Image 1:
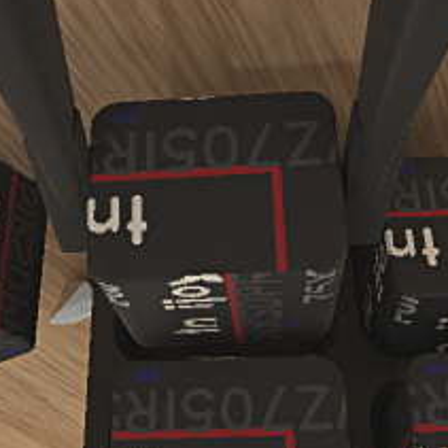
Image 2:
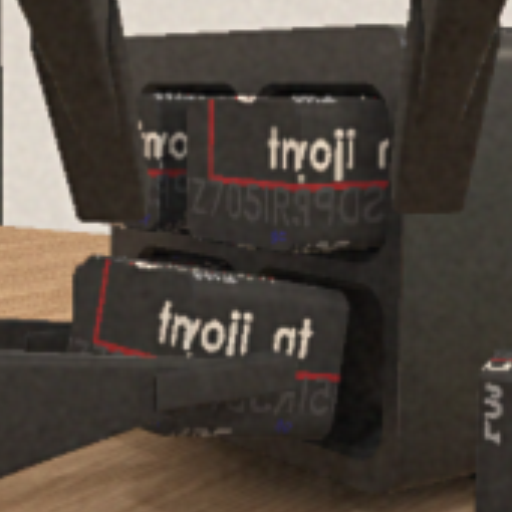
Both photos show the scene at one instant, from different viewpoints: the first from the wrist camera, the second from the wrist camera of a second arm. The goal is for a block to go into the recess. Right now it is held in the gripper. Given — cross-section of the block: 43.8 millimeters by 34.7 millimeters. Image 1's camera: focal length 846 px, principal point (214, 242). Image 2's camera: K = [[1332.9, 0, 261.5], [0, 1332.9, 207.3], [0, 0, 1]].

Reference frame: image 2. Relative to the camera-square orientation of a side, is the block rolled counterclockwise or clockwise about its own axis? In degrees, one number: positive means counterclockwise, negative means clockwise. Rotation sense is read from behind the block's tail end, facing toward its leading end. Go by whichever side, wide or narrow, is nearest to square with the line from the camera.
-6
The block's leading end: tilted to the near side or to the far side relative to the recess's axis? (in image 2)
far side
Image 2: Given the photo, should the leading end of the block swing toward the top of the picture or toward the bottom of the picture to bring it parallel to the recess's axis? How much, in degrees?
9 degrees up
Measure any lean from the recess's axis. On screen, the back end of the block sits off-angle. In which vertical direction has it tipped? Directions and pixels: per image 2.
Up
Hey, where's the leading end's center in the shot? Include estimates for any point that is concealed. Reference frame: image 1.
(228, 268)
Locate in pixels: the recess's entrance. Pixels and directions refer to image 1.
(224, 280)
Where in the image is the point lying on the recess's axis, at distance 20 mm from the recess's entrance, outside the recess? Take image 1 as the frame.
(223, 235)
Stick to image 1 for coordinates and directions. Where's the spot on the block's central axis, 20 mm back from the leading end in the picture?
(222, 236)
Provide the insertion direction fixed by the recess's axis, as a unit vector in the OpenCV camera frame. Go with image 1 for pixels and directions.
[0.02, 0.51, 0.86]
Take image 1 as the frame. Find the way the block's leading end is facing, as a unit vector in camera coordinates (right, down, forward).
[0.07, 0.35, 0.93]
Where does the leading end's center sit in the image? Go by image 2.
(279, 353)
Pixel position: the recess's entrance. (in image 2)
(312, 359)
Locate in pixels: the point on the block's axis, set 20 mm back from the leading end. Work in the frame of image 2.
(215, 348)
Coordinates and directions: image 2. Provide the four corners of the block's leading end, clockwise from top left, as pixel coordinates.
(233, 274), (351, 296), (329, 440), (213, 405)
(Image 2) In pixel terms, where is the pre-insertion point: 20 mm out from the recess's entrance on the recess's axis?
(247, 369)
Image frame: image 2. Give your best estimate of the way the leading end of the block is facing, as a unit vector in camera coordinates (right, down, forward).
[0.74, 0.13, 0.66]
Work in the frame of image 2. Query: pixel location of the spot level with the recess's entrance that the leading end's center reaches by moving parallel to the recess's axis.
(310, 349)
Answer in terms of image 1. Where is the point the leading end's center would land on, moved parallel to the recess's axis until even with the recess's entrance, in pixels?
(228, 289)
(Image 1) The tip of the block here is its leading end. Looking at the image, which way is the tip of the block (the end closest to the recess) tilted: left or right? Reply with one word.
right
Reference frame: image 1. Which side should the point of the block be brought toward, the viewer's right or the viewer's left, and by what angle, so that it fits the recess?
The viewer's left, 3°
